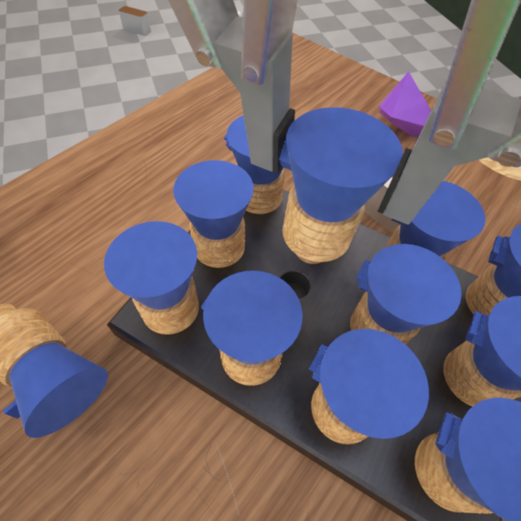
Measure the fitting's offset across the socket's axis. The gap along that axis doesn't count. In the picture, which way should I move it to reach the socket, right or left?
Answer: left
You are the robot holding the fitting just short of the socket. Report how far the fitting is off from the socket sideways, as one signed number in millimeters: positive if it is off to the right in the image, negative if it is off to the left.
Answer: +4 mm
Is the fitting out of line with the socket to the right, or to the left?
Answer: right
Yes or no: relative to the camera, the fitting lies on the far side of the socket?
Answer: No
